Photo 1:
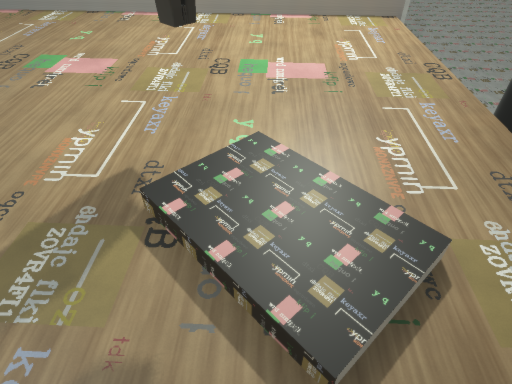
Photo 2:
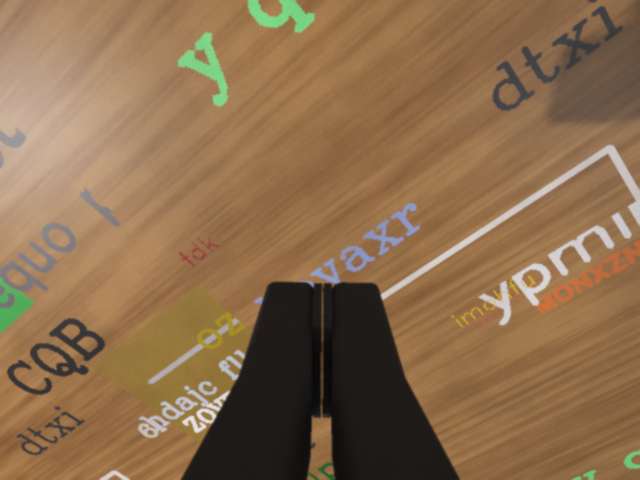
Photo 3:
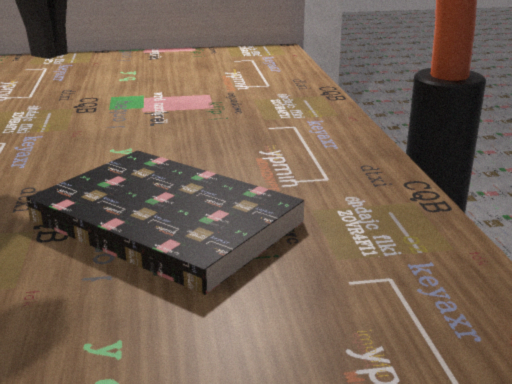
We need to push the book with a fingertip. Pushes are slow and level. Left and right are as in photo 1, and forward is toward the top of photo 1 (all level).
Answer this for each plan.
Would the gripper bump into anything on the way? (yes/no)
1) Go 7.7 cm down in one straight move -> no
